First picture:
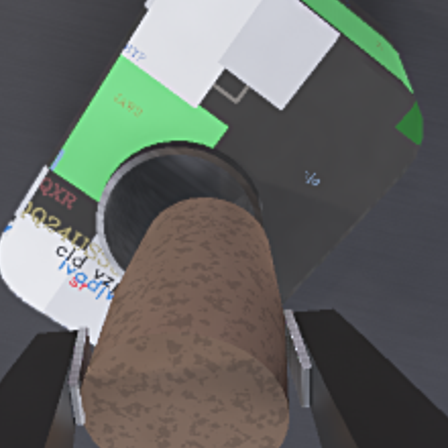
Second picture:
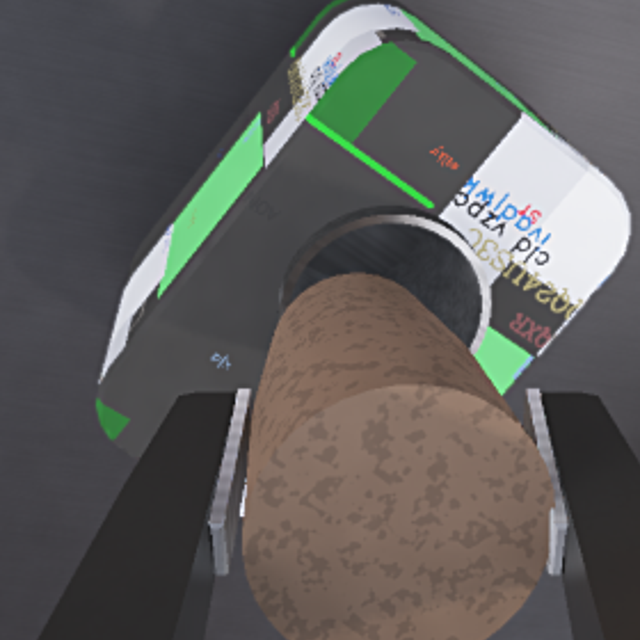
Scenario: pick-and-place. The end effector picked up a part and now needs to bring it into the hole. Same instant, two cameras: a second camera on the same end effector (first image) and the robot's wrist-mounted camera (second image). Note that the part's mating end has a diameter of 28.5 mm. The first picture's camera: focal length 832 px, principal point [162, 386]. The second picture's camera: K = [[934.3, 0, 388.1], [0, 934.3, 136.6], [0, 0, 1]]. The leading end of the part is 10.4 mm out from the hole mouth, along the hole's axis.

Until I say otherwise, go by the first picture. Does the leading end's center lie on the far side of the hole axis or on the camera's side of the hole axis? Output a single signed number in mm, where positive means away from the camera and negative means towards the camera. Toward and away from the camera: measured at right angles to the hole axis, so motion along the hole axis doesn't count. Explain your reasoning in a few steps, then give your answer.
The first picture: leading end at [206, 253], hole at [178, 229]
The second picture: leading end at [353, 351], hole at [386, 313]
Let g be the gap along the axis, d the offset away from the first picture's camera, and s the offset to the right in the first picture
s ≈ 5.9 mm
In the first picture it looks 3.0 mm out along the axis: 0.44 g + 0.9 d - 0.04 s = 3.0
In the second picture it looks 3.7 mm out along the axis: 0.49 g - 0.76 d - 0.43 s = 3.7
Solving: g = 10.4 mm, d = -1.5 mm
Answer: -1.5
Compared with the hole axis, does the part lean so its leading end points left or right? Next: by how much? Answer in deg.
1 deg left
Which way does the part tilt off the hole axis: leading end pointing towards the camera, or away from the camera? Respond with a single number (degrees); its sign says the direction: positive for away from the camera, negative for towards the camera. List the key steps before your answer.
If it were straight, the part would be seen about 27° from end-on
It's seen about 34° from end-on
Its back end leans 34 - 27 = 7° away from the camera, so its leading end points towards the camera
Answer: -7
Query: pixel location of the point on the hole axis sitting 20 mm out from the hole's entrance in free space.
[166, 279]
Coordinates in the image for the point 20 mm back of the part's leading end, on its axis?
[196, 322]
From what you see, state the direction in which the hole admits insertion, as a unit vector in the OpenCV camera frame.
[0.13, -0.58, 0.80]
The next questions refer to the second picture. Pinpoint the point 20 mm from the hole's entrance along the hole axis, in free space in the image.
[408, 387]
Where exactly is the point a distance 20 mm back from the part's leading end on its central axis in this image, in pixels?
[372, 421]
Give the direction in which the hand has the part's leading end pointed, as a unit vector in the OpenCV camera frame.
[-0.15, -0.19, 0.97]
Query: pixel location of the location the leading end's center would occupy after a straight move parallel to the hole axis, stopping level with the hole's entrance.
[346, 315]
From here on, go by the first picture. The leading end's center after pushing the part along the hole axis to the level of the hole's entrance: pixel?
[210, 229]
